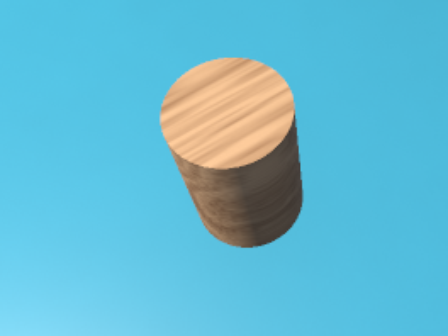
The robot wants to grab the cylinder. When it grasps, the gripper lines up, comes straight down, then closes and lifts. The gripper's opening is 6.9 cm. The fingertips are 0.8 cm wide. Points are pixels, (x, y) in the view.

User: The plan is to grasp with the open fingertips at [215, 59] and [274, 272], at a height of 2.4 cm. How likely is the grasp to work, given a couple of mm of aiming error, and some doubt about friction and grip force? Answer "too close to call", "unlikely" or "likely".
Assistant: likely
